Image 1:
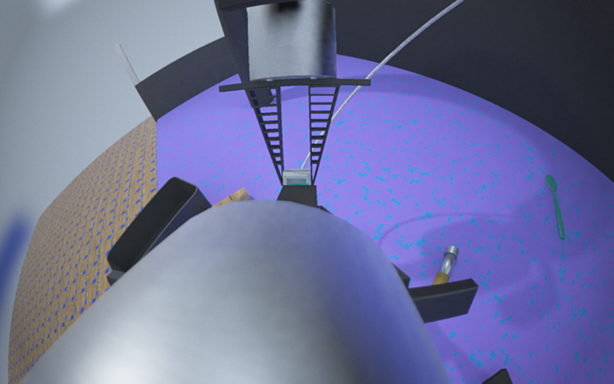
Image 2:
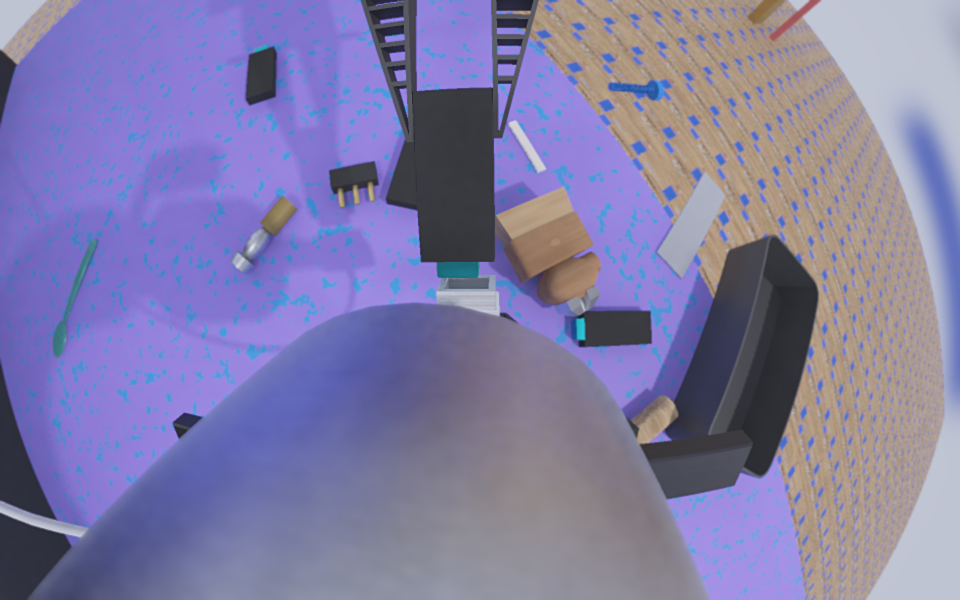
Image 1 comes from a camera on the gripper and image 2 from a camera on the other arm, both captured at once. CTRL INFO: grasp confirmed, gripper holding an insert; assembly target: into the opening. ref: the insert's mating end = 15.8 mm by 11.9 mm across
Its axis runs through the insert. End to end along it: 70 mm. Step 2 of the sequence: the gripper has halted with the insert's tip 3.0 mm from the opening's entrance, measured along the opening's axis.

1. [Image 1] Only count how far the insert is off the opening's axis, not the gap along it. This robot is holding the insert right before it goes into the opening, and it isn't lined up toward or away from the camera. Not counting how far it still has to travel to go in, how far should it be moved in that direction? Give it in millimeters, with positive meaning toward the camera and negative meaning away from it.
+2.0 mm
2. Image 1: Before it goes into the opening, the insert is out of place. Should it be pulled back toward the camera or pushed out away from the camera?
Pulled back
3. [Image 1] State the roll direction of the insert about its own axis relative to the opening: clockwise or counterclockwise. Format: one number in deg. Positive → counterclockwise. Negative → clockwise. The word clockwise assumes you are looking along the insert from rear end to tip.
-1
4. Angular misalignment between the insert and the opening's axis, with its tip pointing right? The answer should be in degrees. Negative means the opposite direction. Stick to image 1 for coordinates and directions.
0
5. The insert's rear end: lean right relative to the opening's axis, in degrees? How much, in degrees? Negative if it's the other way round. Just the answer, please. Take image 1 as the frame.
0
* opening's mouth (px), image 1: (296, 185)
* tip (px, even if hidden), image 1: (300, 189)
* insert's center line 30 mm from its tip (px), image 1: (298, 200)
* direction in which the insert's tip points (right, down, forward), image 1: [0.02, -0.29, 0.96]
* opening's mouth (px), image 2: (467, 282)
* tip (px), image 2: (459, 272)
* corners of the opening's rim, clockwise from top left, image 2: (448, 277), (489, 276), (488, 288), (444, 288)
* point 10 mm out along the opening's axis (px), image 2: (466, 258)
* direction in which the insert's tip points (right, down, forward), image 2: [0.02, 0.92, 0.40]
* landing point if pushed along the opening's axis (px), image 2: (459, 280)
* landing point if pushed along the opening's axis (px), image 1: (300, 188)
